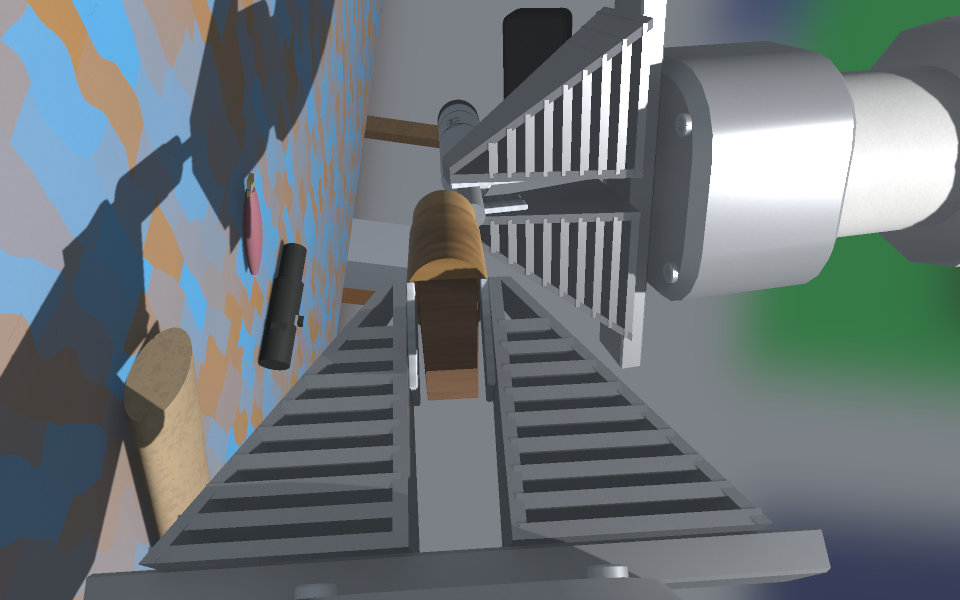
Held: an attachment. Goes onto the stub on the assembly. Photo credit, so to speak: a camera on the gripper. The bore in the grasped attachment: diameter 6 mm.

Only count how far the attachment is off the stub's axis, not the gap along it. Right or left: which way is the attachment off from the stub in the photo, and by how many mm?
Left, 6 mm
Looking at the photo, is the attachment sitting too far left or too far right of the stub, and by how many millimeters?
Too far left, 6 mm
